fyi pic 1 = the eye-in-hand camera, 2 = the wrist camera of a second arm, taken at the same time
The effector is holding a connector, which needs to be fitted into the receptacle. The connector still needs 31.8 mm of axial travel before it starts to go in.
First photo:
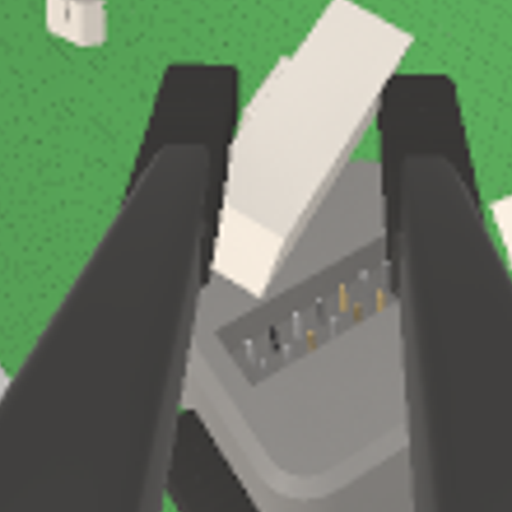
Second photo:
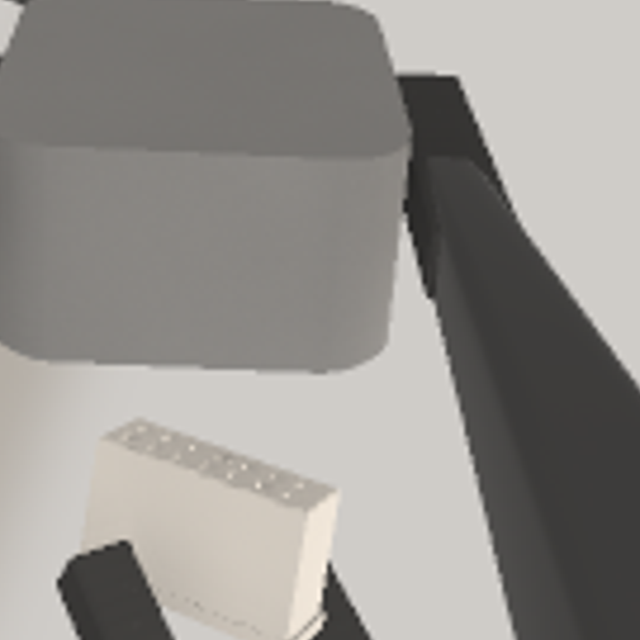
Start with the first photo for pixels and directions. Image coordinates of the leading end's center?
(285, 182)
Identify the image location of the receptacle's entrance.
(325, 304)
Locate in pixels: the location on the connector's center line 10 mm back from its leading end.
(299, 146)
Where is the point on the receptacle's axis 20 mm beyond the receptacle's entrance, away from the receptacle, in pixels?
(317, 224)
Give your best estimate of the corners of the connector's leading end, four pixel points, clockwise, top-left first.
(308, 77), (375, 116), (260, 298), (187, 254)
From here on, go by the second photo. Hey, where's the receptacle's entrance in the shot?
(200, 262)
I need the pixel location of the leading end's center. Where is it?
(217, 462)
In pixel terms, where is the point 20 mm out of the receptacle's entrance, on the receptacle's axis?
(193, 392)
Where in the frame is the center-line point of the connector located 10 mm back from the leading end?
(206, 531)
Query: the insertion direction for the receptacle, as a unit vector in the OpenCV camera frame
[0.05, -0.92, -0.38]
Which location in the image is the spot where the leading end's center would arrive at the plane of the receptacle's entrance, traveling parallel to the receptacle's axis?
(229, 261)
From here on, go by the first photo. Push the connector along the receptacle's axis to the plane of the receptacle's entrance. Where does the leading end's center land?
(302, 314)
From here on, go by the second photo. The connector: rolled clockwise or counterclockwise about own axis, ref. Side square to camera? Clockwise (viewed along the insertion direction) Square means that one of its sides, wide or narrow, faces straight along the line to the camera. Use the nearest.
counterclockwise
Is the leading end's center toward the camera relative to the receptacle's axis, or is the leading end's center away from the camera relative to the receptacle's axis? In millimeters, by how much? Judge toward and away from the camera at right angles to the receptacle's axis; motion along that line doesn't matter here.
0.6 mm away
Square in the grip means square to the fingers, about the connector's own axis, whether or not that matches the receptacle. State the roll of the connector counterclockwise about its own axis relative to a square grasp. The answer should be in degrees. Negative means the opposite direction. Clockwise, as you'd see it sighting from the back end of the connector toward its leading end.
-27
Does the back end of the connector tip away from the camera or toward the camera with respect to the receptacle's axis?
toward
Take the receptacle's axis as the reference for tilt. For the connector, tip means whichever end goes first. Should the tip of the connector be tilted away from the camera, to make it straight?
No
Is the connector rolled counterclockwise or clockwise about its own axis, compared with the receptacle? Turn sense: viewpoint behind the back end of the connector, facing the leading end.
counterclockwise
